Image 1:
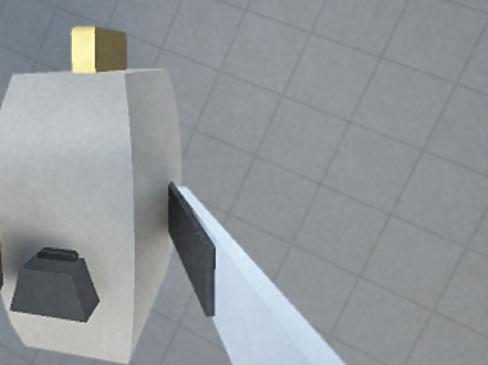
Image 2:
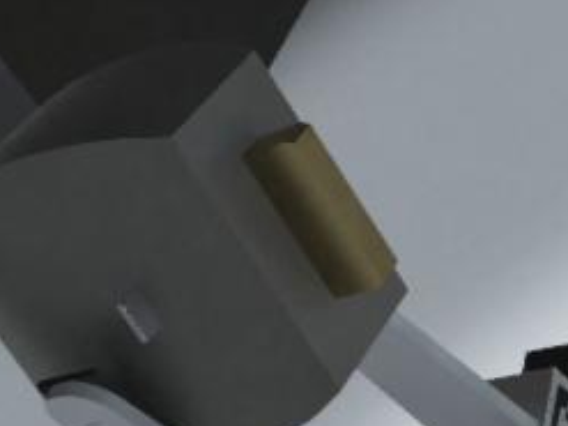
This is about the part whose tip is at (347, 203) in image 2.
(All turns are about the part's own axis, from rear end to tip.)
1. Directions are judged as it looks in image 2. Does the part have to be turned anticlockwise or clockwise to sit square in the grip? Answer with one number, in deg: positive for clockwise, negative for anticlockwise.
-20
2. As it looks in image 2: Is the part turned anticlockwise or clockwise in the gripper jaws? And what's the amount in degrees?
clockwise, 20 degrees
